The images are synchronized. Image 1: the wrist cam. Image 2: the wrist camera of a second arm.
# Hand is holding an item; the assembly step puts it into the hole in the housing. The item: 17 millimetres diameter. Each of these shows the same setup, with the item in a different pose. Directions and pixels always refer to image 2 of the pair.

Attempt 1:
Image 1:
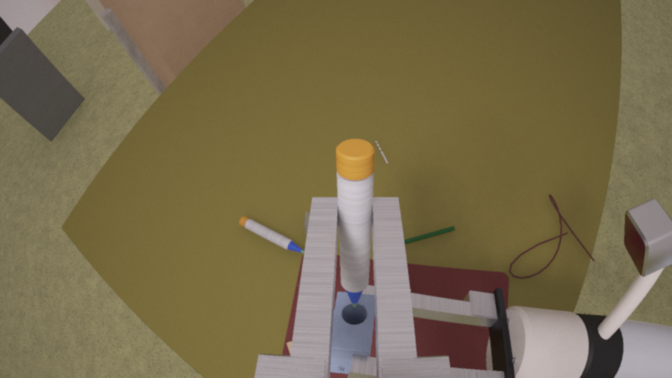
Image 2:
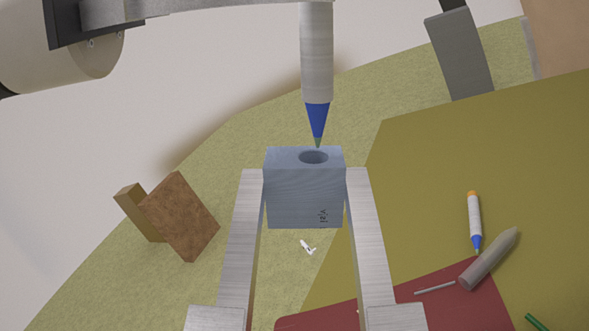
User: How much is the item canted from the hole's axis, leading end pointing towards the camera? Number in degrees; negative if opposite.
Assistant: 0
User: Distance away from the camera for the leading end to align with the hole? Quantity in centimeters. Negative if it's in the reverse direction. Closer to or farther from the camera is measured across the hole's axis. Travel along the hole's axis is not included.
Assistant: 0.0
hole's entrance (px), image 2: (313, 156)

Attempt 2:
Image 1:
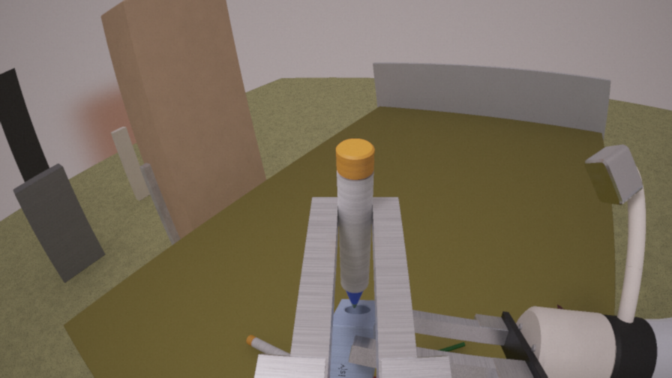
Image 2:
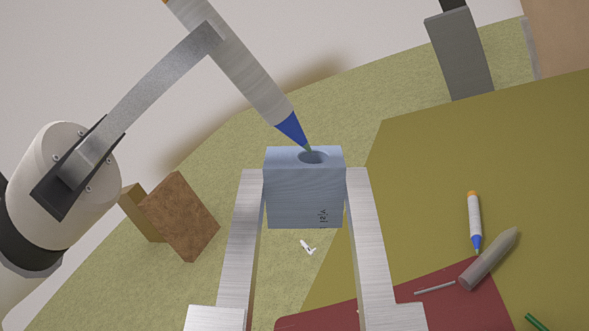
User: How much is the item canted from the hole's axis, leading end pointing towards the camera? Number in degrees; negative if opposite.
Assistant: -8
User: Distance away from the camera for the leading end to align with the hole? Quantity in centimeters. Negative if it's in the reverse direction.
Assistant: -0.2
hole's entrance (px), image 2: (313, 156)
